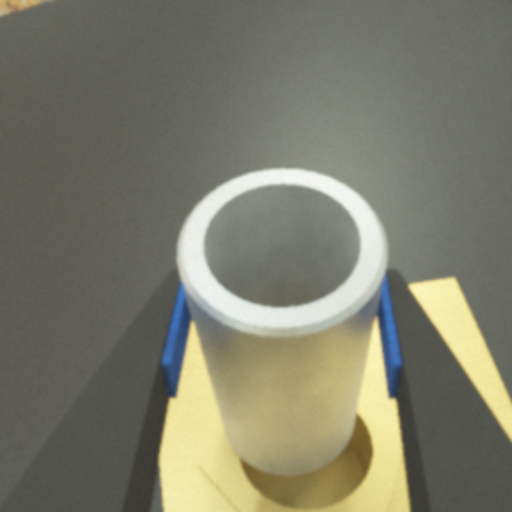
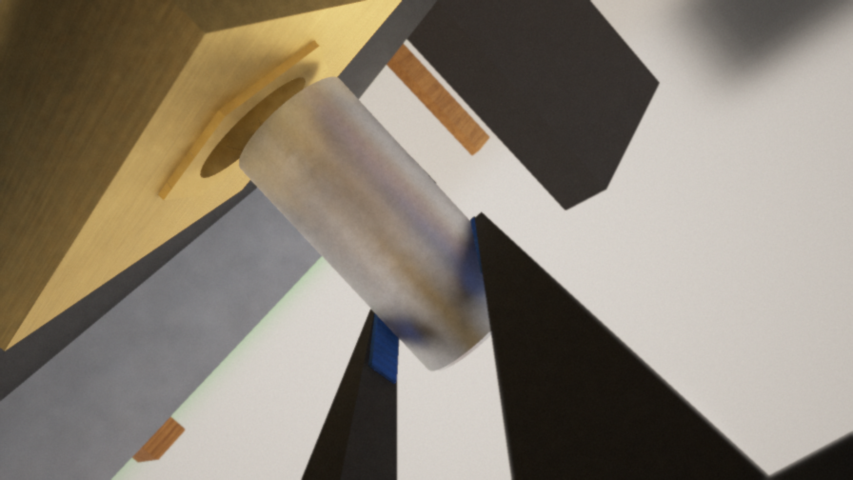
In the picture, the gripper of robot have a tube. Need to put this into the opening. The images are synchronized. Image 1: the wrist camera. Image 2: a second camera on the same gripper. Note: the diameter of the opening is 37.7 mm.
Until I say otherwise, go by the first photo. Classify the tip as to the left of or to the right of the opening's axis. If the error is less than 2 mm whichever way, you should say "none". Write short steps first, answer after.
Tip at x=288, y=412, opening at x=306, y=447
Gap along the axis ≈ 5.1 mm
Pushed straight in, it lands at x=288, y=421
Its miss has a component of 18.0 px to the left
Scale that way ≈ 3.56 px/mm
Offset = 18.0 / 3.56 = 5.1 mm
Answer: left
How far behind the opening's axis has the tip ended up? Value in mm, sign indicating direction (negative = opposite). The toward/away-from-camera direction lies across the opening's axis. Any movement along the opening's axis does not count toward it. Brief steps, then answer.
The first photo: tip at x=288, y=412, opening at x=306, y=447
The second photo: tip at x=291, y=125, opening at x=254, y=128
Let g be the gap along the axis, d the offset away from the first photo's camera, and s the offset to the right in the first photo
s ≈ -5.1 mm
In the first photo it looks 9.7 mm out along the axis: 0.45 g + 0.89 d + 0.03 s = 9.7
In the second photo it looks 6.1 mm out along the axis: 0.98 g + 0.18 d + 0.08 s = 6.1
Solving: g = 5.1 mm, d = 8.5 mm
Answer: 8.5
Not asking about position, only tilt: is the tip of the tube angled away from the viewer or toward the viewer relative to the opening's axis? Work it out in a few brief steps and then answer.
If it were straight, the tube would be seen about 30° from end-on
It's seen about 23° from end-on
Its back end leans 30 - 23 = 7° toward the viewer, so its tip points away from the viewer
Answer: away
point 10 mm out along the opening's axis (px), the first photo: x=306, y=430
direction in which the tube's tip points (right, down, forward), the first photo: [0.00, 0.61, 0.79]
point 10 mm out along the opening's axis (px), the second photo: x=282, y=155
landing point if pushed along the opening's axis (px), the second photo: x=278, y=111
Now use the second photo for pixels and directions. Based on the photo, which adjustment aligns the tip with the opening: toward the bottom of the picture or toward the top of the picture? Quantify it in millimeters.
down, 7.8 mm
